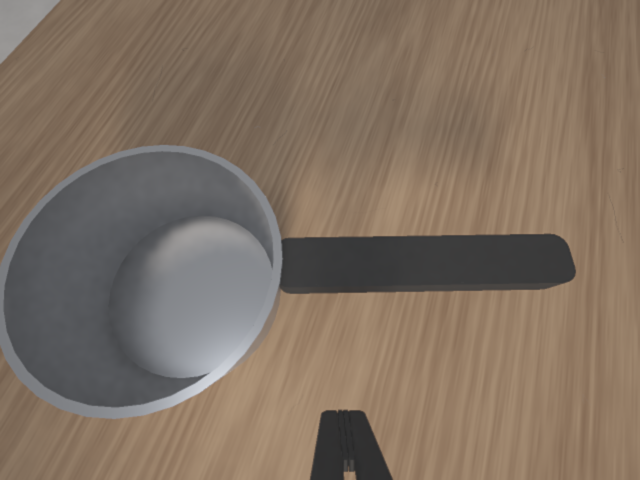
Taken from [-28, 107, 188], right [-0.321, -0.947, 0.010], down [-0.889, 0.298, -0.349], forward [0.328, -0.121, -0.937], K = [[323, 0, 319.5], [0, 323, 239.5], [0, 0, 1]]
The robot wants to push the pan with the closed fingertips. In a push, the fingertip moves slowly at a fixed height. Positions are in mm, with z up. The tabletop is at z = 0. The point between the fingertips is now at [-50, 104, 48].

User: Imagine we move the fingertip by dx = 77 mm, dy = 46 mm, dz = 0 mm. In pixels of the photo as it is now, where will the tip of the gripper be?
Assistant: [185, 268]

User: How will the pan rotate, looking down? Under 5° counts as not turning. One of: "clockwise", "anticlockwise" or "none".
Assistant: none
